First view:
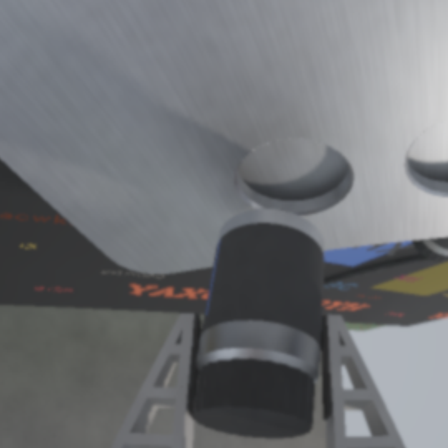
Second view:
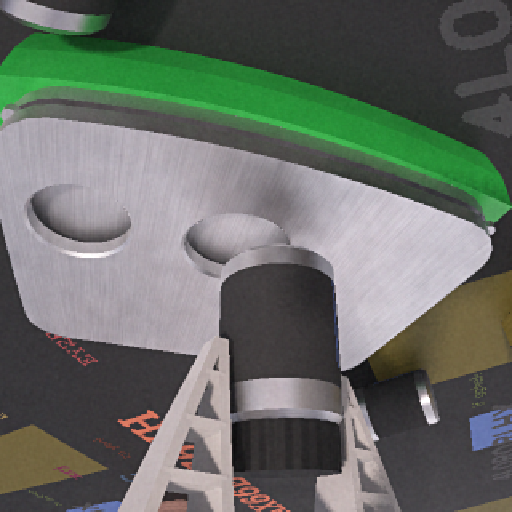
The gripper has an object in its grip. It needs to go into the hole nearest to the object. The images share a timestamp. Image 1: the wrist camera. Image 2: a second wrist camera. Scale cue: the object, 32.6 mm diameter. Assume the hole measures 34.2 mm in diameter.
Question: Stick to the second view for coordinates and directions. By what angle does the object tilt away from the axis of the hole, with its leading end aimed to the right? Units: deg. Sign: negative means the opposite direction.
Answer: -2.2
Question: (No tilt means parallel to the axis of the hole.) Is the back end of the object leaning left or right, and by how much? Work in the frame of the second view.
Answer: Right, 2.2°
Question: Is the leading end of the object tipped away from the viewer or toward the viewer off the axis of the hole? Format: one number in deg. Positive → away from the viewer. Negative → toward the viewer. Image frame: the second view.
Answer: -5.8
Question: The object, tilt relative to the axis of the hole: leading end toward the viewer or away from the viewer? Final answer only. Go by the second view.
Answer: Toward
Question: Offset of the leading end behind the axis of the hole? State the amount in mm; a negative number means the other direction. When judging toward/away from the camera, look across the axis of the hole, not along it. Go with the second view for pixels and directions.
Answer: -8
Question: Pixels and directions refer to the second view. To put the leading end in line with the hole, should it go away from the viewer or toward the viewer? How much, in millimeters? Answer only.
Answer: Away, 8 mm
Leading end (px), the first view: (271, 238)
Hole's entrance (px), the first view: (294, 181)
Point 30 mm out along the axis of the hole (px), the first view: (296, 266)
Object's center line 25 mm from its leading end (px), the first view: (264, 308)
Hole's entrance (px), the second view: (237, 250)
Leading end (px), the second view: (277, 269)
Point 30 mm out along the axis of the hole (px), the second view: (231, 334)
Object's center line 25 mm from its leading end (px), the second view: (279, 350)
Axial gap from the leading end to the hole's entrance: 12 mm
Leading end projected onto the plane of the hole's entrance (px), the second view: (278, 237)
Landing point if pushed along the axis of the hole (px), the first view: (271, 207)
